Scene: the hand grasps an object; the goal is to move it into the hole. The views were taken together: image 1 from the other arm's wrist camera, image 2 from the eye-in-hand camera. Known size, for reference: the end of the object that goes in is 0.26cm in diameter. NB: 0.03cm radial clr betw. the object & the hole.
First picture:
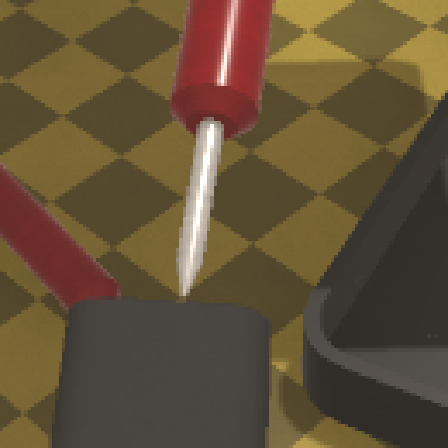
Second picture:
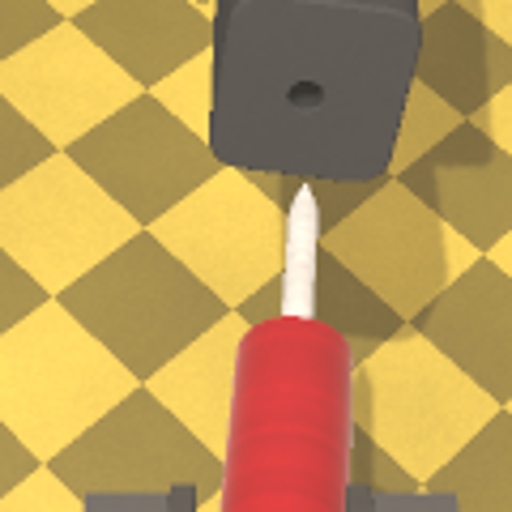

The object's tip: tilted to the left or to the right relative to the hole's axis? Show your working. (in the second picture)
Tip at [305, 184]
30 mm back along its center line: [289, 432]
If it were straight, that would be at [312, 433]
The difference has a component of 23.1 px to the left
At about 13.1 px/mm, that's 23.1 / 13.1 = 1.8 mm
Its tail end leans asin(1.8 / 30) = 3° that way, so its tip points to the right
Final answer: right
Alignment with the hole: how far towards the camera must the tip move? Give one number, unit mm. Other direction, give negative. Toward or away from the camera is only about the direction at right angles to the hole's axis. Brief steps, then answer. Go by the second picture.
The second picture: tip at [305, 184], hole at [306, 96]
The first picture: tip at [183, 296], hole at [179, 352]
Let g be the gap along the axis, d the offset away from the second picture's camera, and s the offset to the right in the second picture
s ≈ -0.3 mm
In the second picture it looks 7.9 mm out along the axis: 0.59 g + 0.81 d = 7.9
In the first picture it looks 5.4 mm out along the axis: 0.91 g - 0.42 d + 0.04 s = 5.4
Solving: g = 7.8 mm, d = 4.1 mm
Final answer: 4.1
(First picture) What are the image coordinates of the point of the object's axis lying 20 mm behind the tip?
[211, 127]
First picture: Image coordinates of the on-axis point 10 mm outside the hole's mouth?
[188, 257]
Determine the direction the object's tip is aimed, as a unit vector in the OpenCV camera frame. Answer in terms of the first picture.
[-0.17, 0.87, -0.47]
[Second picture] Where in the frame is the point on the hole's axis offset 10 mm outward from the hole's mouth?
[308, 164]
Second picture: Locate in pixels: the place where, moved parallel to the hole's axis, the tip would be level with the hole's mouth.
[304, 131]
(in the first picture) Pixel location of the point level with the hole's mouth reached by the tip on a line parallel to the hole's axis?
[176, 370]
